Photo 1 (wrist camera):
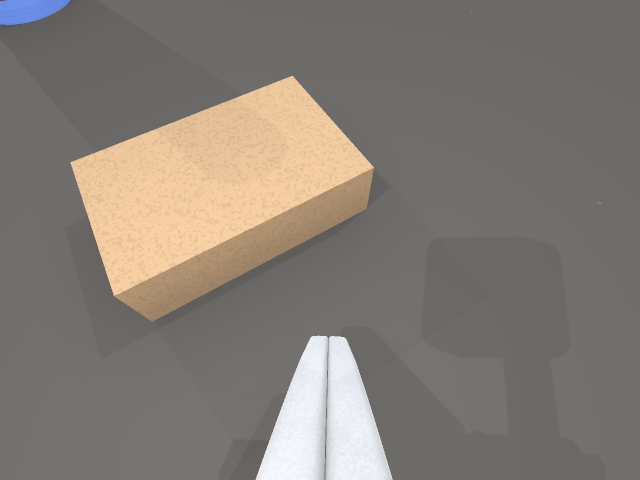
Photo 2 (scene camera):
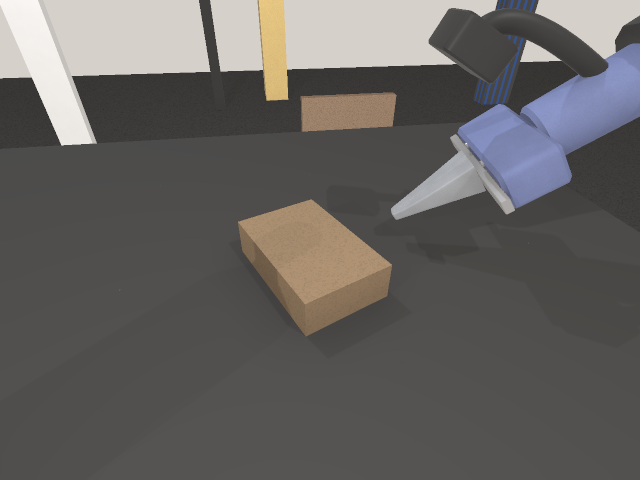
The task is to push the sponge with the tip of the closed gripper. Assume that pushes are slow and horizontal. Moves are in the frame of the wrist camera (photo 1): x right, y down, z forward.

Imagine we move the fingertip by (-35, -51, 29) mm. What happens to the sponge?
It slides along with almost no turn.
